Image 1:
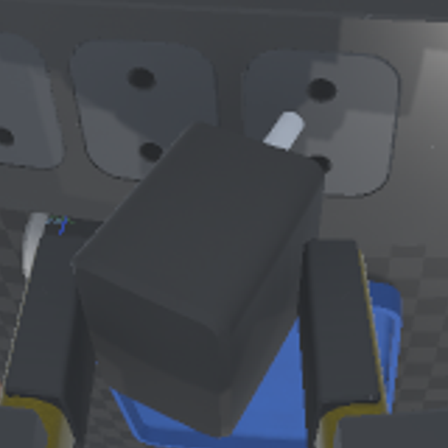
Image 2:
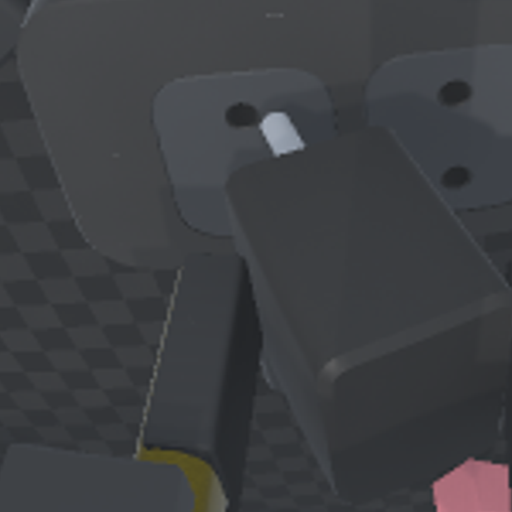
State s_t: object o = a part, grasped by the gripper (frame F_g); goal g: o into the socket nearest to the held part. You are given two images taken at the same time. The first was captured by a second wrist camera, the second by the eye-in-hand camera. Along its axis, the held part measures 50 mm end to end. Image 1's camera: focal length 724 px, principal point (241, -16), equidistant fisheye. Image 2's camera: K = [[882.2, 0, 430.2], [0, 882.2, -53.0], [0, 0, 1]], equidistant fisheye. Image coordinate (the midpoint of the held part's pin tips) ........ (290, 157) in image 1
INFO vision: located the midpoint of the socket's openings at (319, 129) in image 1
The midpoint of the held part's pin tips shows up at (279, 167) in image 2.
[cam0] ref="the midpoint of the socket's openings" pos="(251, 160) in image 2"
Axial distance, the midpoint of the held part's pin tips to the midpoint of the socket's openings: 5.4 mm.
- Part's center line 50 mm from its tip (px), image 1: (152, 361)
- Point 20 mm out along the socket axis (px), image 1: (313, 205)
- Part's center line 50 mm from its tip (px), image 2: (425, 416)
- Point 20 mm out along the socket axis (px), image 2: (251, 251)
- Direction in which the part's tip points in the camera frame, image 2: [-0.46, -0.44, 0.77]
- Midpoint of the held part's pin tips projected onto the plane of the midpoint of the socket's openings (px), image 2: (279, 144)
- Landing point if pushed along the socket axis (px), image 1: (293, 139)
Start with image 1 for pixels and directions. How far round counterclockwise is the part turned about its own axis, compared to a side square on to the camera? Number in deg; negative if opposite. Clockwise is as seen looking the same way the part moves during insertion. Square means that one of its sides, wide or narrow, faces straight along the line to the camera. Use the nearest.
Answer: 21
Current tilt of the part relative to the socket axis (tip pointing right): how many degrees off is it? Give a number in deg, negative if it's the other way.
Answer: 19
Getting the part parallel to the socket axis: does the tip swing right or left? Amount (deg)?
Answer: Left, 19 degrees
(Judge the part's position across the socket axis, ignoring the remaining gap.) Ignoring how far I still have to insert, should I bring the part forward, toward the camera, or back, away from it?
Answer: I should bring it forward.
